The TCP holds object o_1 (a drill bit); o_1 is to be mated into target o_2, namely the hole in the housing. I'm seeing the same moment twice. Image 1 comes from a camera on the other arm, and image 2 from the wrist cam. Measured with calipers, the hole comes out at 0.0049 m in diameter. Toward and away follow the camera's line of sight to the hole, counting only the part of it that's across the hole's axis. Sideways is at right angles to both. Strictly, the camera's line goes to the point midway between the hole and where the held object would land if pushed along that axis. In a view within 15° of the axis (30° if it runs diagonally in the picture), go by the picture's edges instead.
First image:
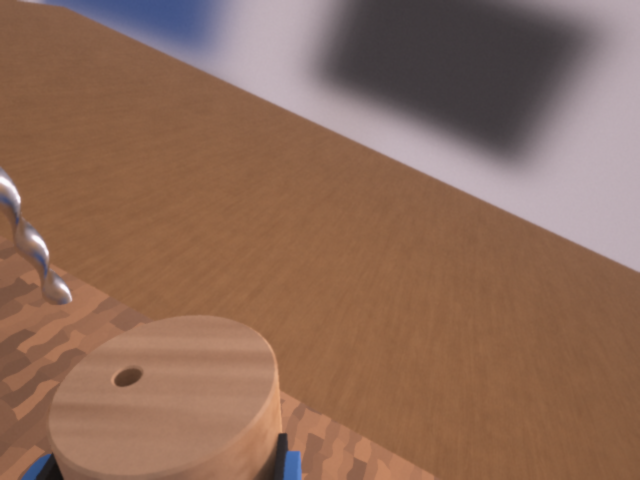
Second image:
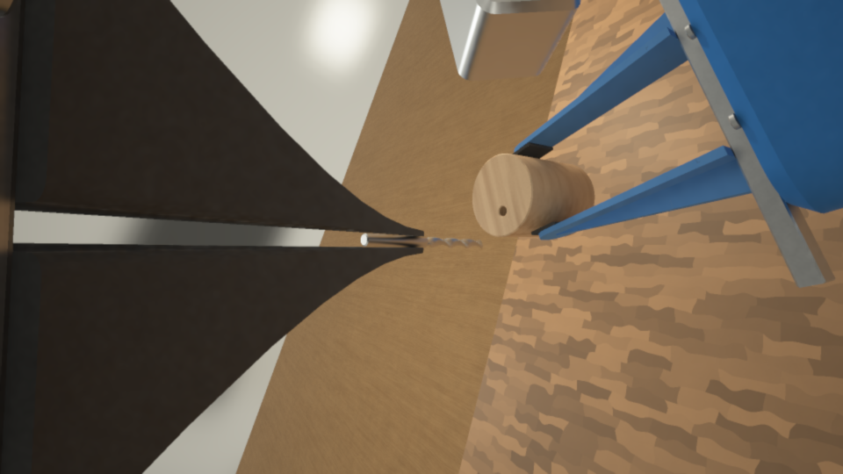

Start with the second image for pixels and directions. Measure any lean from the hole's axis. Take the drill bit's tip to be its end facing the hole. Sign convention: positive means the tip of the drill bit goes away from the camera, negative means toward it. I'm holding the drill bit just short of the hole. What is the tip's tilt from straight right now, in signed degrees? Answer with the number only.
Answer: 10
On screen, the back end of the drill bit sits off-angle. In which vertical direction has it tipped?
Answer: Up
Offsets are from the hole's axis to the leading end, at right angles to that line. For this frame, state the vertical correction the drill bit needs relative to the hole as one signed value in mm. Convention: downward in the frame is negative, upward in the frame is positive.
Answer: +15.9 mm
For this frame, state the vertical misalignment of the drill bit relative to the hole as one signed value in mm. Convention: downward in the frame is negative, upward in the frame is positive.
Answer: -15.9 mm
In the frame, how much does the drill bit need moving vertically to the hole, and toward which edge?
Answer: 15.9 mm, toward the top edge
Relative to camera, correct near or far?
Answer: Near
